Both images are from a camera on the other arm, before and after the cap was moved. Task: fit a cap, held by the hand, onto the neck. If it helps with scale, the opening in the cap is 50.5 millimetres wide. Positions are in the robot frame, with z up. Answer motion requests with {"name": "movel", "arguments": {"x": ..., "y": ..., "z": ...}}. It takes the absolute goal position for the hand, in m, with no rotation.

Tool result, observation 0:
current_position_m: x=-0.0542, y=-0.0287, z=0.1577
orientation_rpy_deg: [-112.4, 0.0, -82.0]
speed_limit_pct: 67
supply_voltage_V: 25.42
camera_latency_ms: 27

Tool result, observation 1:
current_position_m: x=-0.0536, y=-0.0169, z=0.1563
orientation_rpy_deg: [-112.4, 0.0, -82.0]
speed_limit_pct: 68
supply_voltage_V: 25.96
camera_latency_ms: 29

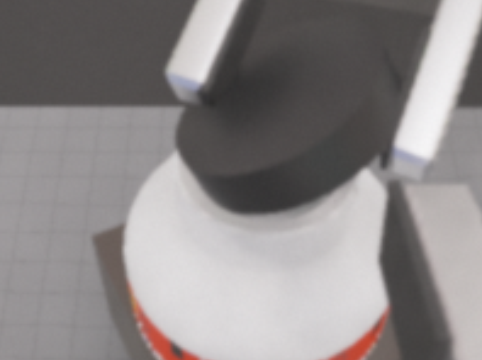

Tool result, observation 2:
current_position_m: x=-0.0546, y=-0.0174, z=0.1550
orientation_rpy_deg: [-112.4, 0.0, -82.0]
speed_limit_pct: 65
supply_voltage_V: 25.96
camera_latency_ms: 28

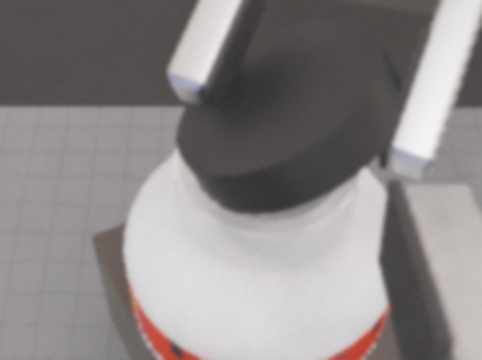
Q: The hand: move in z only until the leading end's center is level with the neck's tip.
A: {"name": "movel", "arguments": {"x": -0.0546, "y": -0.0174, "z": 0.1323}}
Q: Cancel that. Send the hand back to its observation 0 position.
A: {"name": "movel", "arguments": {"x": -0.0542, "y": -0.0287, "z": 0.1577}}
